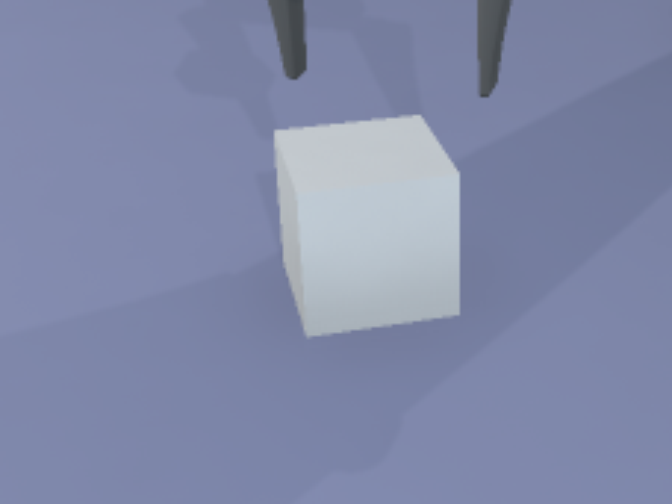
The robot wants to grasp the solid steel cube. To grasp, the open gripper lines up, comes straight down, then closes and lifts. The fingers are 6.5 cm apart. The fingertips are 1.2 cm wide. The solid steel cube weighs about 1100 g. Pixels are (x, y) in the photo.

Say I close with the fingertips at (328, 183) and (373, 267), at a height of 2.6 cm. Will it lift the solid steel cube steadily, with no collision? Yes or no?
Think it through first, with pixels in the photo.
Way in: clear.
The fingers overlap it by 2.5 cm from their tips.
Width at the pads: 5.1 cm
Once gripped, the pads press on it head-on.
Weight: about 1100 g
Center of mass: (365, 221), 0.6 cm horizontally from the middle of where it's gripped
The pads can hold that.
Answer: Yes
